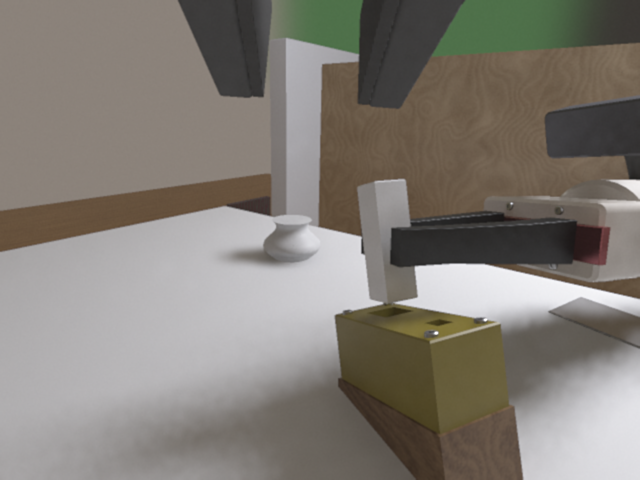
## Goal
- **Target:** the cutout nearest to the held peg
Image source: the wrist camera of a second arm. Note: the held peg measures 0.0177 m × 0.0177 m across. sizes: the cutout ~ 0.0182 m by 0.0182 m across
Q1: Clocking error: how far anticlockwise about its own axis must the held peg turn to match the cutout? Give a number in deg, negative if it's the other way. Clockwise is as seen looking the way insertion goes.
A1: 3

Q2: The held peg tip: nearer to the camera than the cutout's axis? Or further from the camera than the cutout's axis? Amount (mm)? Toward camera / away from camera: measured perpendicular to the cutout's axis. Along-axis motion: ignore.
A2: Can't tell exactly from this view: probably between 9 mm nearer and 2 mm further. I'd look again from closer, or from another side.

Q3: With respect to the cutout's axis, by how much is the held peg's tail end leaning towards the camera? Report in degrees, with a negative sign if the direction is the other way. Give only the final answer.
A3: 1

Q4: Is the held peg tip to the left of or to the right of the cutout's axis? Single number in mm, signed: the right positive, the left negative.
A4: 2

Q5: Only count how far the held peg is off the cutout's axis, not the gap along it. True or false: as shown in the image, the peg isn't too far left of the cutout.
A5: True

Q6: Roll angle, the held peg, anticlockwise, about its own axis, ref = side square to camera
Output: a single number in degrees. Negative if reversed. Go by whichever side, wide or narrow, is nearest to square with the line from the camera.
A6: 32

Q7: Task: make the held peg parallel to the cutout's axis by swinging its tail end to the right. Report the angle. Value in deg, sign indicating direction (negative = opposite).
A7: 0
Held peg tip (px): (393, 298)
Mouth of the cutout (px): (389, 311)
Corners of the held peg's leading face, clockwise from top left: (371, 299), (397, 294), (416, 297), (388, 303)
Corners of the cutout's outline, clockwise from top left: (366, 313), (393, 306), (414, 310), (385, 317)
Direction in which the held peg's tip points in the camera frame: [0.11, 0.99, 0.03]
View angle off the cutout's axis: 78°
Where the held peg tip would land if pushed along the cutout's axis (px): (395, 314)
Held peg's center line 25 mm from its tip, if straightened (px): (387, 250)
